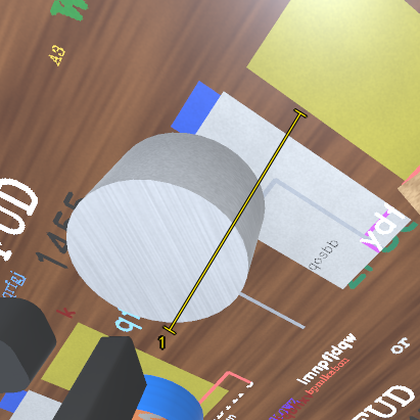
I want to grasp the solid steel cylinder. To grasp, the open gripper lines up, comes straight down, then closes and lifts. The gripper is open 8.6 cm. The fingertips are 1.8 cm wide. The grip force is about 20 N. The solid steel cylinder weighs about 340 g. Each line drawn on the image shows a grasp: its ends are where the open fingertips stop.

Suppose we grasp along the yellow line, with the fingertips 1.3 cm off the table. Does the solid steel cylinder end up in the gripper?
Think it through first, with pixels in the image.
Open fingertips: (169, 330) and (300, 113)
Way in: clear.
The fingers overlap it by 1.5 cm from their tips.
Width at the pads: 4.2 cm
Once gripped, the pads press on it about 15° from head-on.
Weight: about 340 g
Center of mass: (176, 227), 1.4 cm horizontally from the middle of where it's gripped
The pads can hold that.
Answer: Yes.
